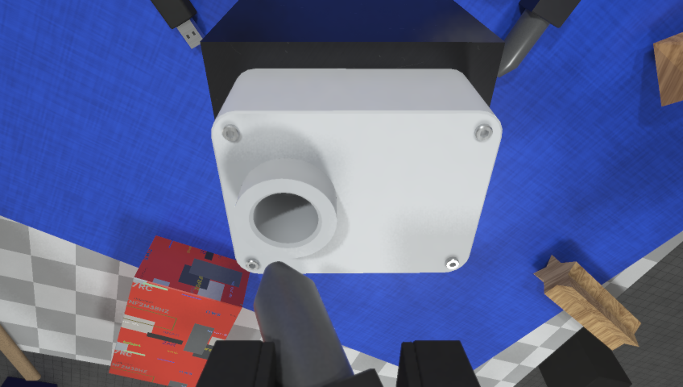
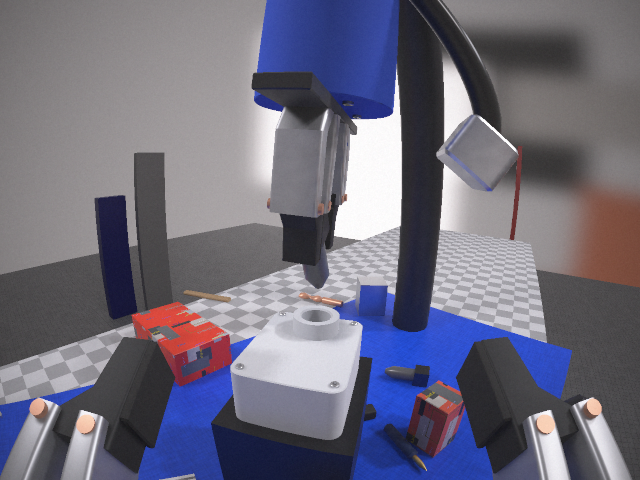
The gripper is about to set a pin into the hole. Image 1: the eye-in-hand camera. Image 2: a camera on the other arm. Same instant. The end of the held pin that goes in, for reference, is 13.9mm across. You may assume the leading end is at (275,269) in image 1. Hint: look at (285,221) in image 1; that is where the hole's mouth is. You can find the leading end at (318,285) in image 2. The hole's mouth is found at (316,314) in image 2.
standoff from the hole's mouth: 18.0 mm
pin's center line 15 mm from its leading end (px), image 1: (294,323)
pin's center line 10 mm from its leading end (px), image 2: (316,272)
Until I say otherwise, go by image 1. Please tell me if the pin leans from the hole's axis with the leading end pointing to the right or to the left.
left
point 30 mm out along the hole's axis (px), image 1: (272,314)
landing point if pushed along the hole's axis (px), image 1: (282,219)
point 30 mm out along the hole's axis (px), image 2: (318,266)
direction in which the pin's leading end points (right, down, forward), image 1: [-0.37, -0.61, 0.70]
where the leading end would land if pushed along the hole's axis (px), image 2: (317,314)
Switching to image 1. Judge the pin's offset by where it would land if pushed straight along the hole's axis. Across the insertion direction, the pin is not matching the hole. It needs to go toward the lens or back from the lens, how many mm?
Back from the lens, 0.6 mm.
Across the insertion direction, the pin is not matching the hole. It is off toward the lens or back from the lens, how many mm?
Toward the lens, 0.6 mm.
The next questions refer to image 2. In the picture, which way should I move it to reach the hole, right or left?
left
